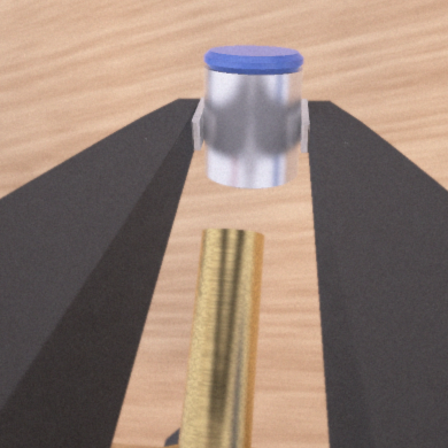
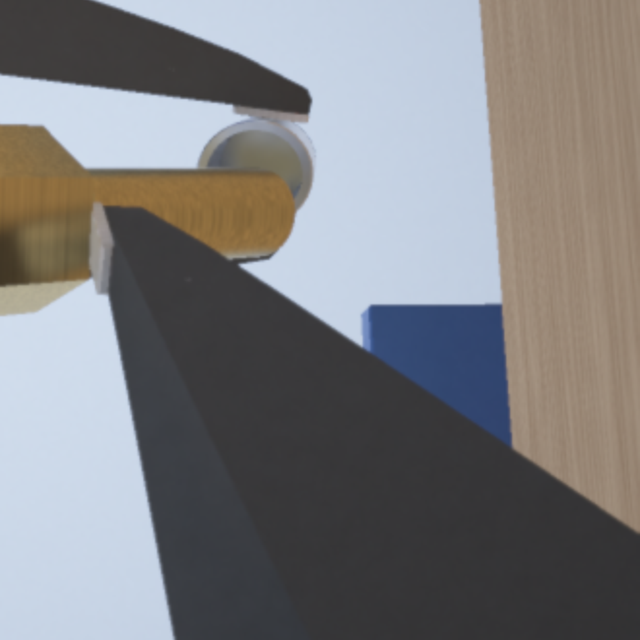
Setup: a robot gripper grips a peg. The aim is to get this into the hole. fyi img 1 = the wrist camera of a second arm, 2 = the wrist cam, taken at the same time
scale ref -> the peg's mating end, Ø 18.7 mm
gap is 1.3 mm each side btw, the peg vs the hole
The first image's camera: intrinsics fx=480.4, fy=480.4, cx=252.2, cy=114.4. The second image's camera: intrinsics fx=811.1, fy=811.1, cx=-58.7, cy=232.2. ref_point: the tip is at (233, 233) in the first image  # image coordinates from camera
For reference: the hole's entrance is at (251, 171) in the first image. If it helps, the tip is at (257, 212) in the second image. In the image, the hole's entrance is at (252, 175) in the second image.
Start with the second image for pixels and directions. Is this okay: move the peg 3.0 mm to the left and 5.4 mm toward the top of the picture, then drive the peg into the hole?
Not yet. Tilt the peg's rear end 36° to the right and 3° toward the bottom of the picture, pivoting on its tip. Then make that move, and guide it straight in.
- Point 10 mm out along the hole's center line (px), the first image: (250, 204)
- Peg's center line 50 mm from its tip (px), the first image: (216, 430)
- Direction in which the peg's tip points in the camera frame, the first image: [0.07, -0.93, 0.36]
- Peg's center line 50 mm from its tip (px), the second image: (68, 219)
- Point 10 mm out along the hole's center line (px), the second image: (248, 180)
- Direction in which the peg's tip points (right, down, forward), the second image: [0.87, -0.04, 0.48]
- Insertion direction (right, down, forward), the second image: [0.43, -0.17, 0.89]
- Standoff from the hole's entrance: 21.4 mm
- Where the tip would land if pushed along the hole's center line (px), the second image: (264, 199)
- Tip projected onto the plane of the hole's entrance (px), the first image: (234, 165)

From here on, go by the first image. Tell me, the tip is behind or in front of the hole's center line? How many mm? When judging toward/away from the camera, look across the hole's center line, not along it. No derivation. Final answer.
Behind, 4.1 mm
